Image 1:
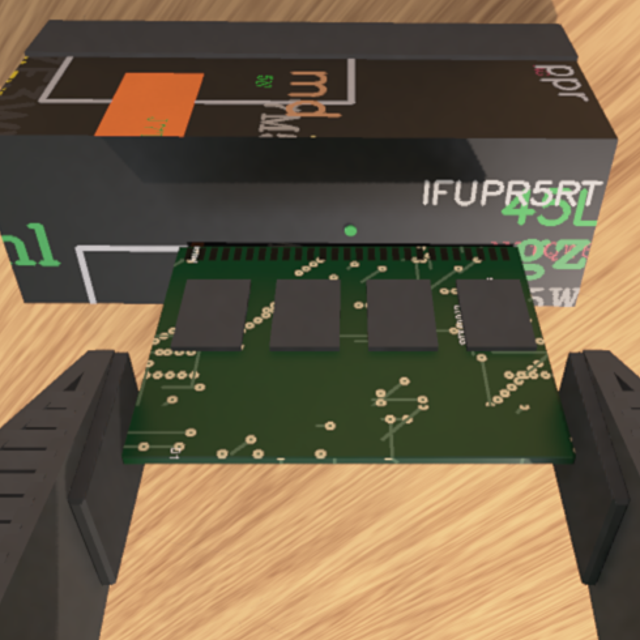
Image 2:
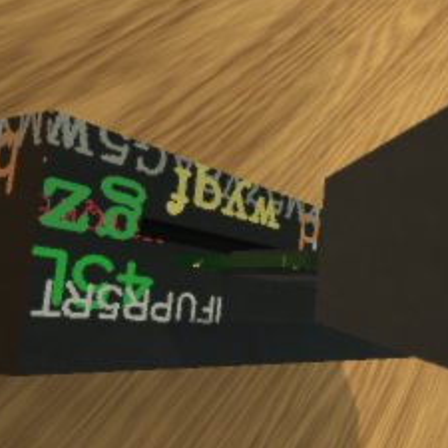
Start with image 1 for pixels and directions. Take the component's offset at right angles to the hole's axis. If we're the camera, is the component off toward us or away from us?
toward us
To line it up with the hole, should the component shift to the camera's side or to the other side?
the other side
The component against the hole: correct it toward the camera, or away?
away
